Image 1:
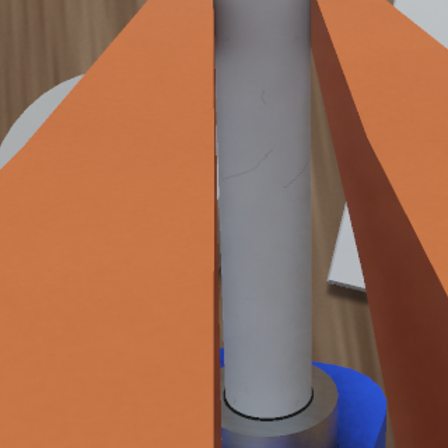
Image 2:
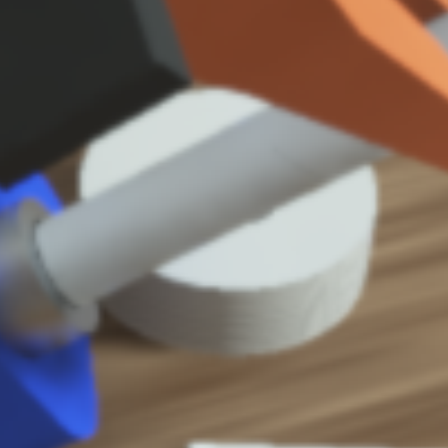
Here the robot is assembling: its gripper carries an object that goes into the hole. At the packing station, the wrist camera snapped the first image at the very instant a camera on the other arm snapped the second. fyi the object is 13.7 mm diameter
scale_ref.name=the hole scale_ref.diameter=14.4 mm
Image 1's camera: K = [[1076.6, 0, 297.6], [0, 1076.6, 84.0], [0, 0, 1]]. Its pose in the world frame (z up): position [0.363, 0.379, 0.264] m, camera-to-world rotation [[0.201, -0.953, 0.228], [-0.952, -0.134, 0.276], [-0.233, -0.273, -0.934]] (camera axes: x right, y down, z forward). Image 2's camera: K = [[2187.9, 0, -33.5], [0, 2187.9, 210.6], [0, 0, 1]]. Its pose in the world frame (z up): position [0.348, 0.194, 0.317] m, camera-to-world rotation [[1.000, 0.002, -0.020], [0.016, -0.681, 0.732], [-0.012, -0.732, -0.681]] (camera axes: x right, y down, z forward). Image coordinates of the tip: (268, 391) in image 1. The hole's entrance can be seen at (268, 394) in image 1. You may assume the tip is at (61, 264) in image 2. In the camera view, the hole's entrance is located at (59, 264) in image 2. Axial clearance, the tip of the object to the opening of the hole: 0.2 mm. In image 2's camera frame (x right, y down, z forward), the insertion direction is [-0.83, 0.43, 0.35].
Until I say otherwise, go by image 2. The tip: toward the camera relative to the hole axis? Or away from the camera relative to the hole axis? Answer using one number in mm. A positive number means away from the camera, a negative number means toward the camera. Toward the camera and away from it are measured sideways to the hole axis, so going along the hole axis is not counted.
0.2
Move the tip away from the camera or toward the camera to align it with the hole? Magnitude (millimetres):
toward, 0.2 mm
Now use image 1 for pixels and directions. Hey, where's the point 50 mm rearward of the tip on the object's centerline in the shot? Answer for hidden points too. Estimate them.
(263, 92)
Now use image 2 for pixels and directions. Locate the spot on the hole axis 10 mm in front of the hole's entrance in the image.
(117, 234)
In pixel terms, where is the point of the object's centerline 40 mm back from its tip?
(301, 143)
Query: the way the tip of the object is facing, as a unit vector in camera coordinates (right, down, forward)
[-0.83, 0.43, 0.35]
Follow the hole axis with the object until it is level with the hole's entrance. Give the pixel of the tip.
(60, 264)
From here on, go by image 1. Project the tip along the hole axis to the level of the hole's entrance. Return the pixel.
(268, 393)
